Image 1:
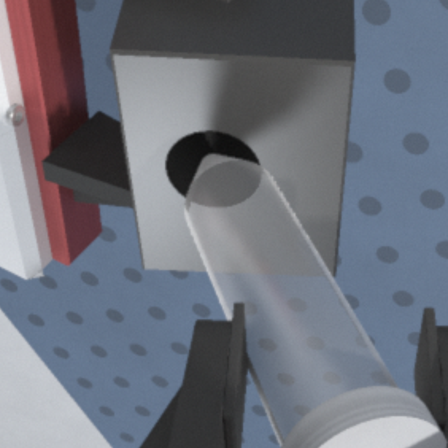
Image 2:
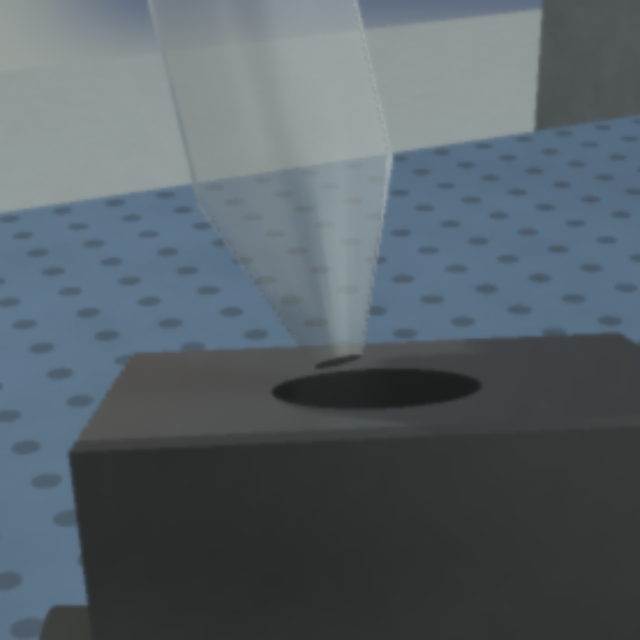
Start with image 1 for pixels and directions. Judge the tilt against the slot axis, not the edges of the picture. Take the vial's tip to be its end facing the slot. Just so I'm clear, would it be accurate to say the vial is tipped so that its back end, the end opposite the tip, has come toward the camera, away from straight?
Yes
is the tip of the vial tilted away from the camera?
yes
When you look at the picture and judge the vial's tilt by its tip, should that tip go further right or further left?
The tip should go further right.
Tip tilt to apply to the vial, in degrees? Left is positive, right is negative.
-17°
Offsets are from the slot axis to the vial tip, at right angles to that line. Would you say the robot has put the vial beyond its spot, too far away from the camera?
No
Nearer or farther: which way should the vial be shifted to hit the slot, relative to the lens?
Farther
